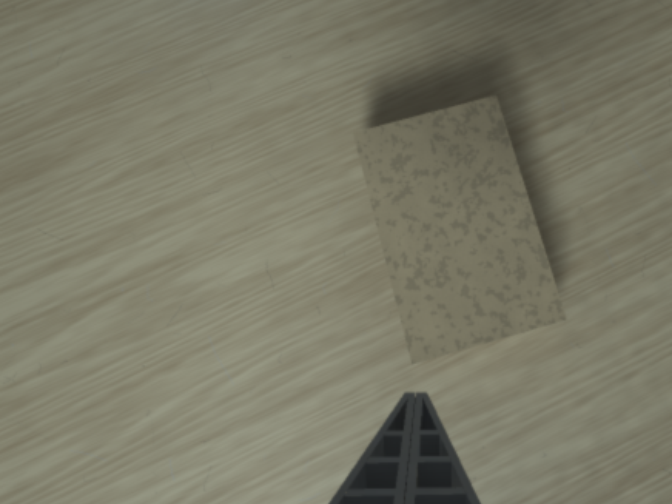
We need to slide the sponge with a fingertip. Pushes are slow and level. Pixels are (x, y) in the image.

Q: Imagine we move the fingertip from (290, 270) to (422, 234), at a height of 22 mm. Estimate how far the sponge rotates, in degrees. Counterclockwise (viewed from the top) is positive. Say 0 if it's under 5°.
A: 0
